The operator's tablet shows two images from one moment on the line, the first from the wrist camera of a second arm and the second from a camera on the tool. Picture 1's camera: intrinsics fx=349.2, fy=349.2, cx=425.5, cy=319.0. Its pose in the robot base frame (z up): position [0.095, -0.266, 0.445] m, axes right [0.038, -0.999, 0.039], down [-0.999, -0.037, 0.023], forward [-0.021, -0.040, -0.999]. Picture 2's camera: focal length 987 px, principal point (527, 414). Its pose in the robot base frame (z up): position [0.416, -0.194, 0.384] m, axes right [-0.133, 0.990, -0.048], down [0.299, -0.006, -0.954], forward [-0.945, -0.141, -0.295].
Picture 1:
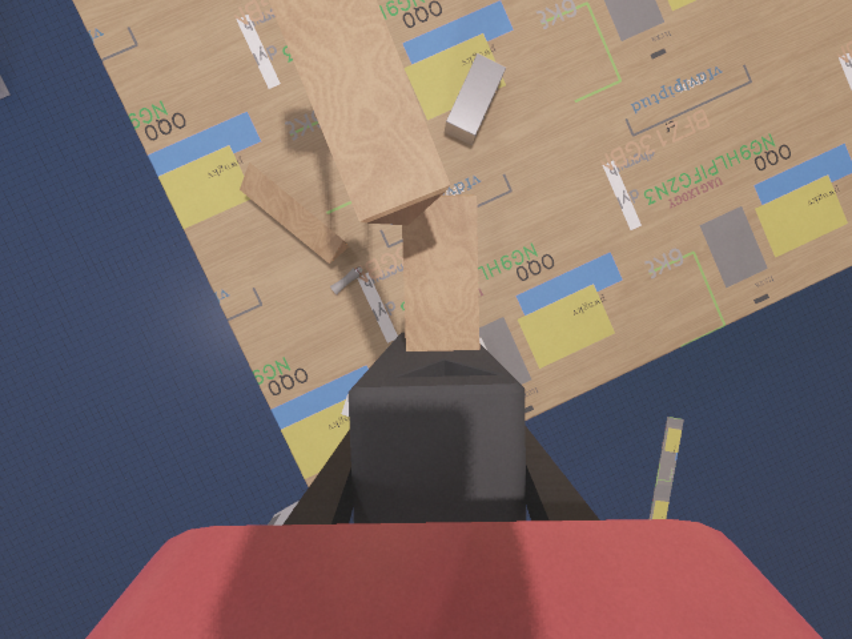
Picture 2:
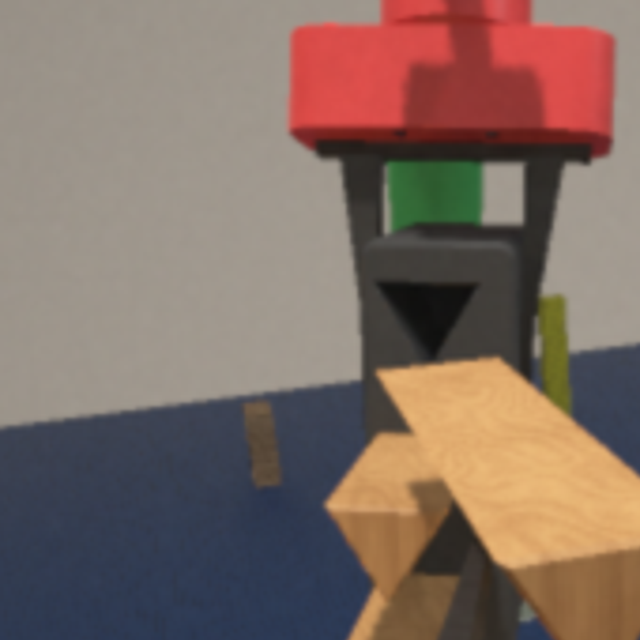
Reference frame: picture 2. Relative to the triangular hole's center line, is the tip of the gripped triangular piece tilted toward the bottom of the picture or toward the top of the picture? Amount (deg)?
1 degree up
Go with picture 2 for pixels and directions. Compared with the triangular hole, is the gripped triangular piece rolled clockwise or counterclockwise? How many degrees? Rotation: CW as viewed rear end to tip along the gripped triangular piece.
3 degrees counterclockwise
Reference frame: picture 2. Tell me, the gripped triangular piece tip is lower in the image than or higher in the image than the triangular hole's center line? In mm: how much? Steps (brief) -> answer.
Tip at (439, 398), triangular hole at (426, 313)
Gap along the axis ≈ 61.4 mm
Pushed straight in, it lands at (465, 357)
Its miss has a component of 43.1 px toward the bottom of the picture
Scale that way ≈ 2.73 px/mm
Offset = 43.1 / 2.73 = 15.8 mm
Answer: 15.8 mm lower
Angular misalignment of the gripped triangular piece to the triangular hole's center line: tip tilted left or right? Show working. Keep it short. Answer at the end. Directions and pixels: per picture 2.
Tip at (439, 398)
50 mm back along its center line: (479, 448)
If it were straight, that would be at (410, 445)
The difference has a component of 68.0 px right
At about 3.88 px/mm, that's 68.0 / 3.88 = 17.5 mm
Its rear end leans asin(17.5 / 50) = 20° that way, so its tip points left
Answer: Left
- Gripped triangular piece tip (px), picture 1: (406, 214)
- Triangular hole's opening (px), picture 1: (446, 369)
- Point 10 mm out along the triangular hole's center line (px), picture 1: (445, 342)
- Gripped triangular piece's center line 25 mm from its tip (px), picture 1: (383, 156)
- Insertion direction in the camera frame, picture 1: [0.03, 1.00, 0.06]
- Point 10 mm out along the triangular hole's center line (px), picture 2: (422, 318)
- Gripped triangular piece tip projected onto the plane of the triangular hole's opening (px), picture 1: (411, 362)
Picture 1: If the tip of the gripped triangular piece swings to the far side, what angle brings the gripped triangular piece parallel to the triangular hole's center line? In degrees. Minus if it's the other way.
+2
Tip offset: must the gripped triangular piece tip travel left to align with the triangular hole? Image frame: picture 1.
No
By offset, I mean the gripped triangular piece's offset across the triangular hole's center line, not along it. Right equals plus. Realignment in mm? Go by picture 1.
13.6 mm
